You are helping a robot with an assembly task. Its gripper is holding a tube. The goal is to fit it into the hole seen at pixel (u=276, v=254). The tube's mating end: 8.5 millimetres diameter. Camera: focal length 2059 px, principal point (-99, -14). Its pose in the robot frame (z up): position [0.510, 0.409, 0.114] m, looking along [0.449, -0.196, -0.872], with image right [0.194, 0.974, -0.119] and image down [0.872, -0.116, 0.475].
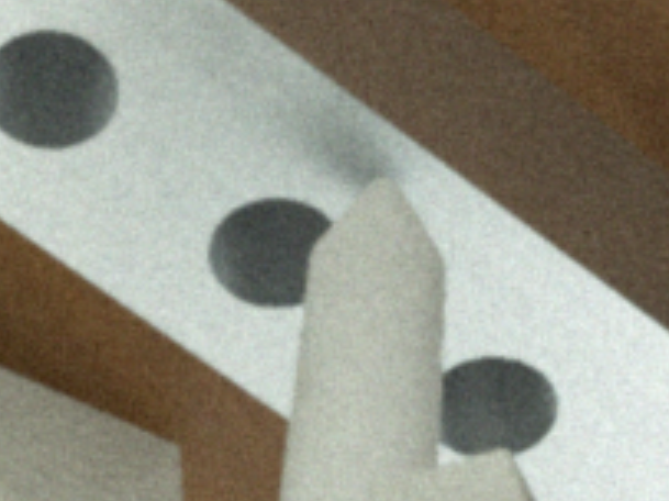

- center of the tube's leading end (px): (384, 189)
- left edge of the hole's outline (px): (208, 259)
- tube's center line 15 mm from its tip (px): (370, 354)
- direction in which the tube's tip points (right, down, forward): [0.24, -0.59, 0.77]
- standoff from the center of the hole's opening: 0.4 mm
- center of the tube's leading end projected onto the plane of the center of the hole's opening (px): (384, 186)

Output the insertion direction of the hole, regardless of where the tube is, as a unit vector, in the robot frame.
[0.00, 0.00, -1.00]

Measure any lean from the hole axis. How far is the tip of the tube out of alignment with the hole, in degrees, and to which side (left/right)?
9 degrees, right

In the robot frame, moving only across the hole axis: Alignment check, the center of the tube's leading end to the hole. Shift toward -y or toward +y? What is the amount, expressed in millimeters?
7.6 mm -y

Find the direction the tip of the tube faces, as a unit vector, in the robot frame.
[-0.12, 0.15, -0.98]

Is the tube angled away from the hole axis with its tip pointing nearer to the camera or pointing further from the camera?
nearer

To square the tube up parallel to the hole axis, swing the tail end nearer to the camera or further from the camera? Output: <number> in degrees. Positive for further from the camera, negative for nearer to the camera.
-7

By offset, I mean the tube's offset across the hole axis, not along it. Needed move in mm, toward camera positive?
-4.7 mm

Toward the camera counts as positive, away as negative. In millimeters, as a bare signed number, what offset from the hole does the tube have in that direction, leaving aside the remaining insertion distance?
4.7
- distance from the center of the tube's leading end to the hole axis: 8.9 mm
